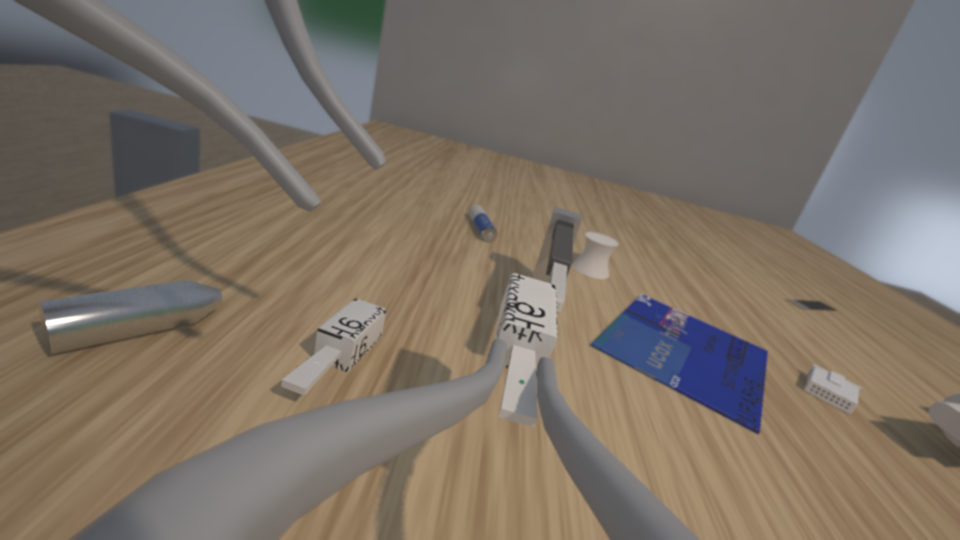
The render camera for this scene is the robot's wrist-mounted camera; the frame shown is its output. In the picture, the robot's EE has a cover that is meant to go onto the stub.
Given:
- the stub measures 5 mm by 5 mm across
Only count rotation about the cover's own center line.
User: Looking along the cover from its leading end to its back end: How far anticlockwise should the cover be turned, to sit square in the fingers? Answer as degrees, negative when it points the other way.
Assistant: 2
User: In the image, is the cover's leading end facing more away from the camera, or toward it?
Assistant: away
